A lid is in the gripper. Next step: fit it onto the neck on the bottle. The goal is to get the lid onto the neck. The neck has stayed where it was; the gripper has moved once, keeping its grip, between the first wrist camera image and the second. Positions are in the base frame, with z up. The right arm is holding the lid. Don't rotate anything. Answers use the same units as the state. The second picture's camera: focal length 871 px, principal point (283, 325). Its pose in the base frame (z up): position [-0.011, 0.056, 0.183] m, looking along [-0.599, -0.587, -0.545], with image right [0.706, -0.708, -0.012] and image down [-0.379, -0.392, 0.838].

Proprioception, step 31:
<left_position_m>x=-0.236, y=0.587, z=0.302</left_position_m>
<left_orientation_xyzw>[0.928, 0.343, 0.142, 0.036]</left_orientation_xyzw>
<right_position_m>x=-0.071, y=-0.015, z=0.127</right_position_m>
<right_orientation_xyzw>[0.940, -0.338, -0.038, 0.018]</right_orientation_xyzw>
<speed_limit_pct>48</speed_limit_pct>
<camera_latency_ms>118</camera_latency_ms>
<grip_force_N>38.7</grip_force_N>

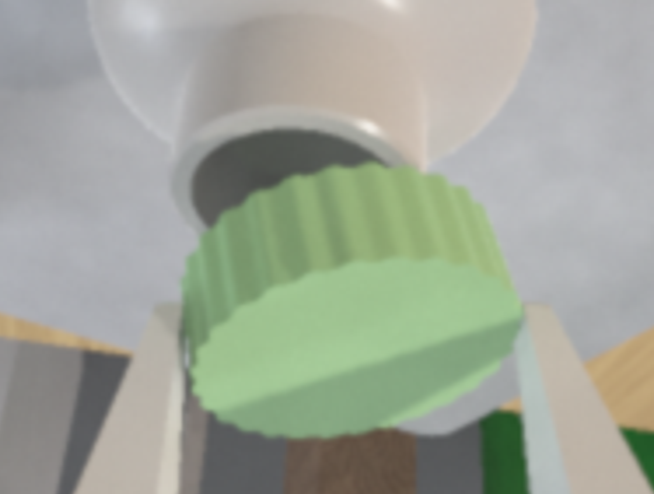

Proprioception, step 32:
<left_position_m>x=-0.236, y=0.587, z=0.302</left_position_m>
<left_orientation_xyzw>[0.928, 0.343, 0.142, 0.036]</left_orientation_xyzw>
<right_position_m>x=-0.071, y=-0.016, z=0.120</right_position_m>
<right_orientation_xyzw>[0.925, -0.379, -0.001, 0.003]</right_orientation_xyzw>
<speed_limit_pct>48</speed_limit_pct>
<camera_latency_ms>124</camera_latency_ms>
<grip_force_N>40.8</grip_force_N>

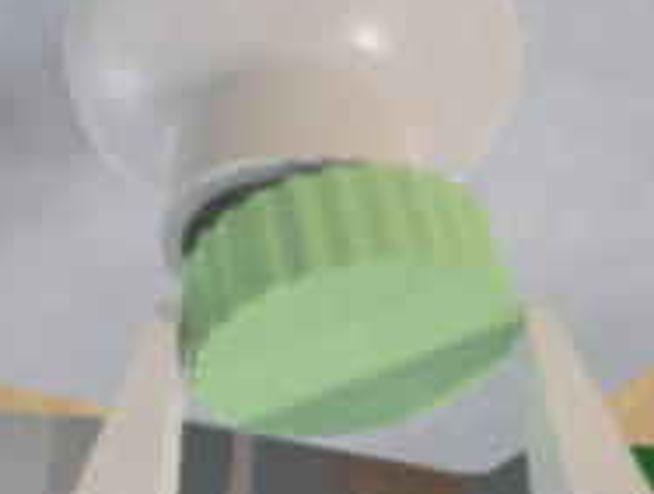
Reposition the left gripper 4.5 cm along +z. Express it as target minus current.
x=0.000, y=0.000, z=0.045

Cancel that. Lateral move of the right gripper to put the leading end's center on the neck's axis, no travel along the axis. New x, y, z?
x=-0.076, y=-0.011, z=0.120
